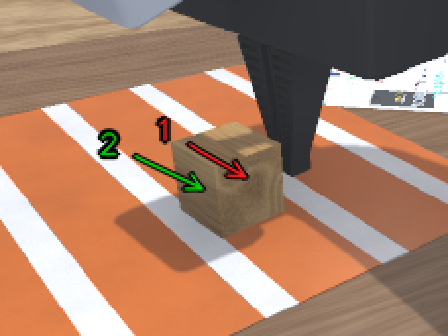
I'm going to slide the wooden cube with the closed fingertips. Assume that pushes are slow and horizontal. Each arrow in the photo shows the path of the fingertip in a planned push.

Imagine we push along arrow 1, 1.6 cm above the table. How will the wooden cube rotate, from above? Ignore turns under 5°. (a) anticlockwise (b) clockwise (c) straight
b
